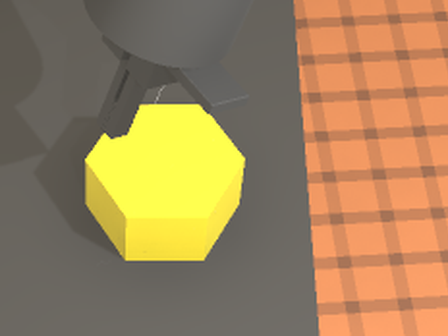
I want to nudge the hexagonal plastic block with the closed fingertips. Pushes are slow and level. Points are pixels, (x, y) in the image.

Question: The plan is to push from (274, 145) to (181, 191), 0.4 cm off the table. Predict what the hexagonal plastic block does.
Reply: It slides along with almost no turn.
